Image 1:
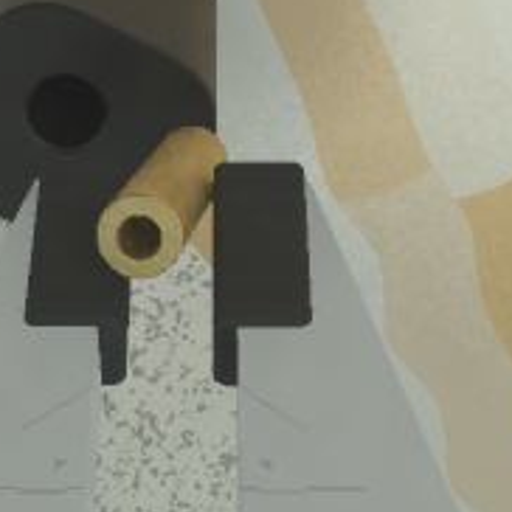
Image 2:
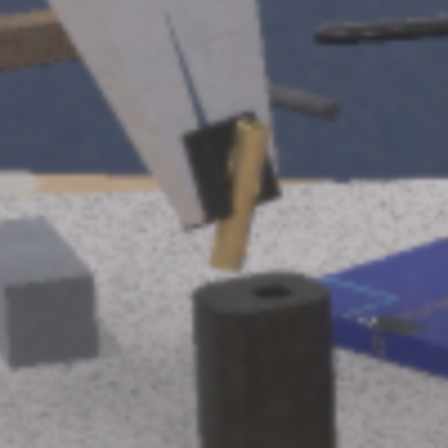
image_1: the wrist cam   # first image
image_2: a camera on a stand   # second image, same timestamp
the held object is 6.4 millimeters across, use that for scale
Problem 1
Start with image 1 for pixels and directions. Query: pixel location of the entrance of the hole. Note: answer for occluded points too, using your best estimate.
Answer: (65, 113)
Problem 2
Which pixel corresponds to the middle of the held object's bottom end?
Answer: (192, 161)
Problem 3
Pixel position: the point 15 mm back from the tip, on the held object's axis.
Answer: (166, 198)
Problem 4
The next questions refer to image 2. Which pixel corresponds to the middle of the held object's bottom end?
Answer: (225, 265)
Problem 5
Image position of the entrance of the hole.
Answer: (273, 291)
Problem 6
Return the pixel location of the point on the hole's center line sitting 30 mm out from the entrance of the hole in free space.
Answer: (266, 137)
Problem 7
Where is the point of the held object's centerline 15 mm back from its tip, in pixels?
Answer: (241, 189)
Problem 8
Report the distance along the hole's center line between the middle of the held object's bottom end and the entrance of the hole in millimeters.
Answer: 8 mm
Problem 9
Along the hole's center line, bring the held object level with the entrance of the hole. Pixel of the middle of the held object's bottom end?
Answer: (227, 307)
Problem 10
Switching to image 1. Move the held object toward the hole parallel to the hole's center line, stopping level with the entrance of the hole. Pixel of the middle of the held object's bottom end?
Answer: (193, 127)
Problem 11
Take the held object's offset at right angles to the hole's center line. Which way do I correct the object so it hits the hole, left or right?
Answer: left
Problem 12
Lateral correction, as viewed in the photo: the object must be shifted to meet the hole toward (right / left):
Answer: Left
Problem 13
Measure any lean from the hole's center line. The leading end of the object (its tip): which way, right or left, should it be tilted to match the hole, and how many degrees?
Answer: Left, 9°
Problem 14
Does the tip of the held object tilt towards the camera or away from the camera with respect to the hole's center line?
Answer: Away
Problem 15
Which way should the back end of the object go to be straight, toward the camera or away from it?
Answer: Away from the camera, by 11°.
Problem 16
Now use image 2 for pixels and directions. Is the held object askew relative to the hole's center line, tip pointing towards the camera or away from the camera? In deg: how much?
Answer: 2° away
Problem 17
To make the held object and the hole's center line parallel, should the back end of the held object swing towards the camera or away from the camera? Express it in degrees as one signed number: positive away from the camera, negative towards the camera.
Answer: 2
